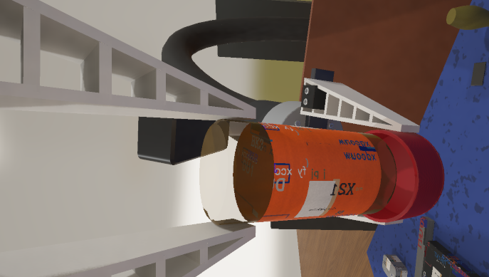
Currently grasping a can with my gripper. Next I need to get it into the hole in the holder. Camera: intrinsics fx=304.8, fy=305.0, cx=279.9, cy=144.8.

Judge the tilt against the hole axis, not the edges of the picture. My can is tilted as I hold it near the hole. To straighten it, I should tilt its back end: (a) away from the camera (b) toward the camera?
b

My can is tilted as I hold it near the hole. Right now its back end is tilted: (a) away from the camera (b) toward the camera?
a

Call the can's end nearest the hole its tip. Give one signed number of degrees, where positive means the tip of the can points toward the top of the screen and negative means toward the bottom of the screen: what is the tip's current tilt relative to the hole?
-4

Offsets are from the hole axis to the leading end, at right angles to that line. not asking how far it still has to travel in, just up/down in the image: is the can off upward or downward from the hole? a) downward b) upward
b

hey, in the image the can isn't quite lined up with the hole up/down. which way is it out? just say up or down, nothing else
up

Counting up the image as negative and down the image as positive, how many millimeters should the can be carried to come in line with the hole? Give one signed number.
+2 mm

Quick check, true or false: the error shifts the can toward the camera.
True

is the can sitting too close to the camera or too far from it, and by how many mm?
too close to the camera, 12 mm
